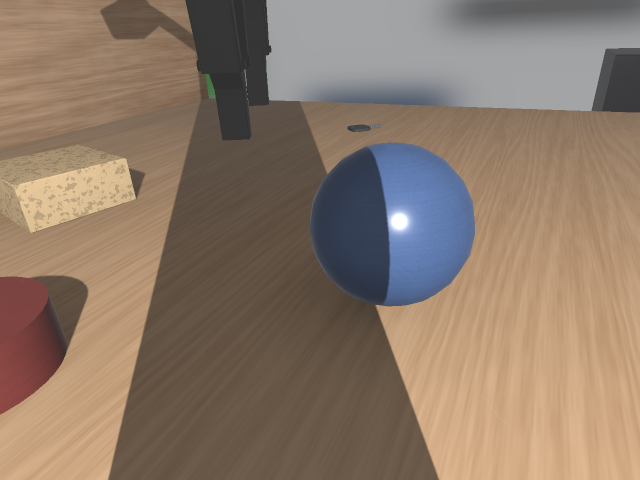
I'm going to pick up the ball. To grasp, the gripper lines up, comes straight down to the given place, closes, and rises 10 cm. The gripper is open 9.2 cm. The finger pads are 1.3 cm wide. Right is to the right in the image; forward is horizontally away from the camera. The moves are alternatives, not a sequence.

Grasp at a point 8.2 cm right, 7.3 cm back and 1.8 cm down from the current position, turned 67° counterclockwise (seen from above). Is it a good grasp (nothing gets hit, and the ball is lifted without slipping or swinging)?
No.

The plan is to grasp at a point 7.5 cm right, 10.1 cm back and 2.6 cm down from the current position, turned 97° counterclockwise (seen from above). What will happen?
It's held firmly, and lifts cleanly.

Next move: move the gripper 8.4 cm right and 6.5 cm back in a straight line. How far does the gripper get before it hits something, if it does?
About 6.0 cm
